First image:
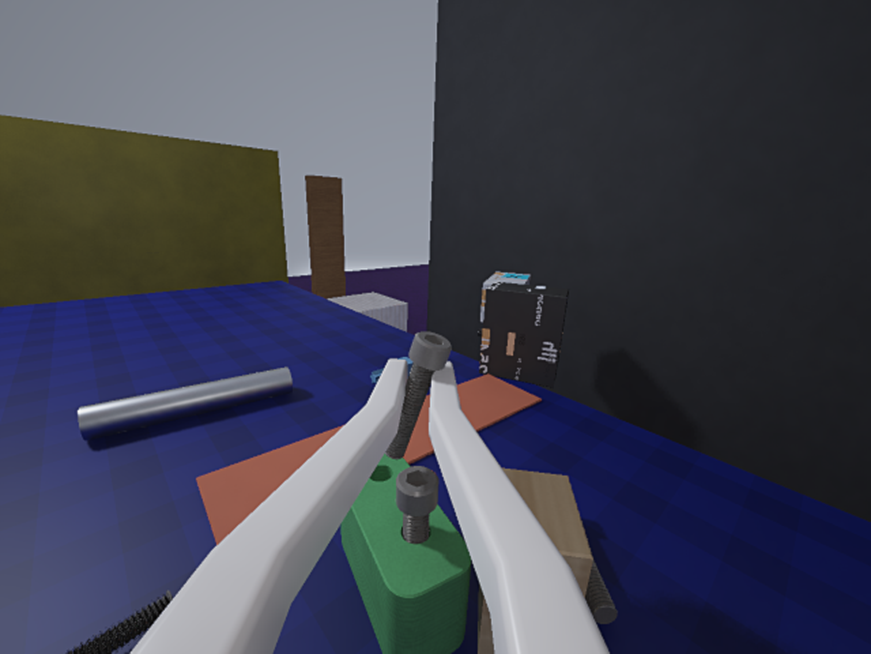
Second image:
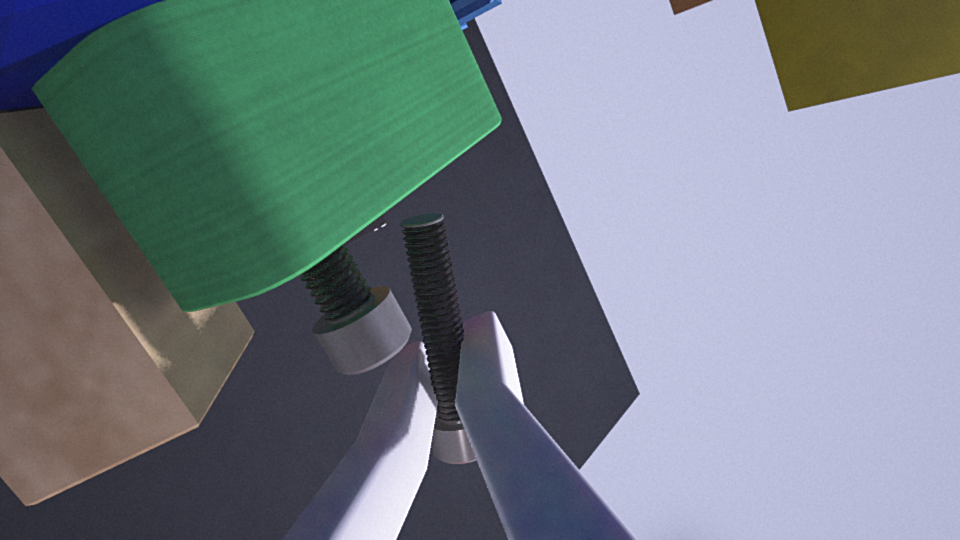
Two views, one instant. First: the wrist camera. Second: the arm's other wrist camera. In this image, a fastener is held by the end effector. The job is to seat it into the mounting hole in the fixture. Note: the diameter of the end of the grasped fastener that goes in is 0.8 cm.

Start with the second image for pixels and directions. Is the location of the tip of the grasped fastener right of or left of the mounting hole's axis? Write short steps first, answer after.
Tip at (421, 218), mounting hole at (422, 159)
Gap along the axis ≈ 9.3 mm
Pushed straight in, it lands at (397, 171)
Its miss has a component of 27.5 px left
Scale that way ≈ 5.87 px/mm
Offset = 27.5 / 5.87 = 4.7 mm
Answer: Left

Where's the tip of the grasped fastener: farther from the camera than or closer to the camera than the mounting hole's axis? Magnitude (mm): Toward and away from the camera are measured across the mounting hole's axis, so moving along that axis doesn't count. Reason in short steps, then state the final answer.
The second image: tip at (421, 218), mounting hole at (422, 159)
The first image: tip at (393, 452), mounting hole at (380, 473)
Let g be the gap along the axis, d the offset away from the second image's camera, and s the offset to the right in the second image
s ≈ -4.7 mm
In the second image it looks 9.1 mm out along the axis: 0.99 g - 0.13 d = 9.1
In the first image it looks 6.8 mm out along the axis: 0.78 g + 0.59 d + 0.22 s = 6.8
Solving: g = 9.3 mm, d = 1.0 mm
Answer: 1.0 mm farther

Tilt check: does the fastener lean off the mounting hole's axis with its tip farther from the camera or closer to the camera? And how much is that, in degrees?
0°

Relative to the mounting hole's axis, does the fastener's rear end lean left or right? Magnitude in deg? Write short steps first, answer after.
Tip at (421, 218)
30 mm back along its center line: (450, 372)
If it were straight, that would be at (493, 357)
The difference has a component of 45.2 px left
At about 5.3 px/mm, that's 45.2 / 5.3 = 8.5 mm
Its rear end leans asin(8.5 / 30) = 16° that way, so its tip points right
Answer: 16° left

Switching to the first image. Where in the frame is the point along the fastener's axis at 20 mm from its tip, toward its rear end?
(410, 406)

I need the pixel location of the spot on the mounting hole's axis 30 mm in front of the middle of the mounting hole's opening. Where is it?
(380, 399)

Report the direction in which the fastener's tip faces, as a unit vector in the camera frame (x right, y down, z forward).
[-0.31, 0.88, 0.35]

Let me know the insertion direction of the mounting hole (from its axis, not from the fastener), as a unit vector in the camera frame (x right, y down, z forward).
[-0.04, 0.95, 0.30]

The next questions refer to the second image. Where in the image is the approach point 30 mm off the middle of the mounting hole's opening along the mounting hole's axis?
(495, 306)

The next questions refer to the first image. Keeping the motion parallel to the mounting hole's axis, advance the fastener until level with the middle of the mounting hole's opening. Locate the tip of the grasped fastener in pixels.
(393, 473)
